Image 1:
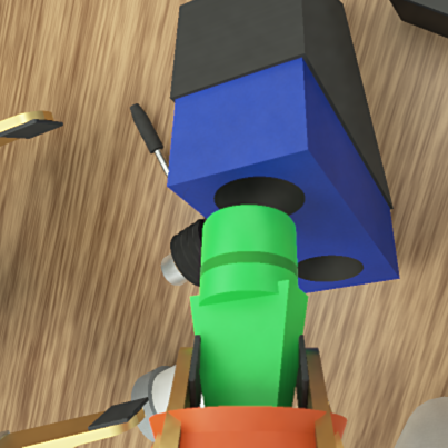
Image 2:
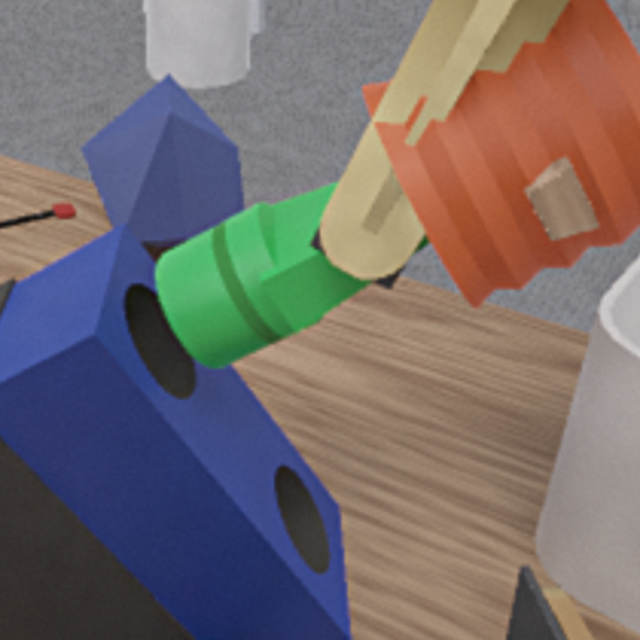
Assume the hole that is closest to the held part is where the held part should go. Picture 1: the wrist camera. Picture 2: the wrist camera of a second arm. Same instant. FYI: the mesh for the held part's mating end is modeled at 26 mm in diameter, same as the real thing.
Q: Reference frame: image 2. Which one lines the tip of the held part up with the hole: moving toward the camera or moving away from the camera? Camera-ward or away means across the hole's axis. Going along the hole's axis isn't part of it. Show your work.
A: Image 2: leading end at [190, 312], hole at [161, 340]
Image 1: leading end at [249, 225], hole at [259, 200]
Let g be the gap along the axis, d the offset away from image 2's camera, and s the offset downward in image 2
s ≈ -2.5 mm
In image 2 it looks 7.8 mm out along the axis: 0.92 g + 0.39 d = 7.8
In image 1 it looks -2.9 mm across the axis (right is positive): 1.0 d - 0.05 s = -2.9
Solving: g = 9.8 mm, d = -3.0 mm
Answer: Away

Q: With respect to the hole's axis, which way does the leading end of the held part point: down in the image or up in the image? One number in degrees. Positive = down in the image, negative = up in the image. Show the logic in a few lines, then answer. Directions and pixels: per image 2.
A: Leading end at [190, 312]
50 mm back along its center line: [416, 199]
If it were straight, that would be at [416, 199]
The difference has a component of 0.0 px down in the image
At about 5.41 px/mm, that's 0.0 / 5.41 = 0.0 mm
Its tail end leans asin(0.0 / 50) = 0° that way
Answer: 0

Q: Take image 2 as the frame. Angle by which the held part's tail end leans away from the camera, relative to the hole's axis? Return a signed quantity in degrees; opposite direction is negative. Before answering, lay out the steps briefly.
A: If it were straight, the held part would be seen about 69° from end-on
It's seen about 69° from end-on
Its tail end leans 69 - 69 = 0°
Answer: 0

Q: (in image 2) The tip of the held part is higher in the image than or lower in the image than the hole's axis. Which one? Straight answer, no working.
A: Higher
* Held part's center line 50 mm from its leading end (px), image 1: [248, 416]
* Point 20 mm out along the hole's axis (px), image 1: [259, 263]
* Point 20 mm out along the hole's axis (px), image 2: [242, 300]
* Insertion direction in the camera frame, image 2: [-0.83, 0.42, 0.36]
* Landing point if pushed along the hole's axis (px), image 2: [151, 332]
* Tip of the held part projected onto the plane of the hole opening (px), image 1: [249, 195]
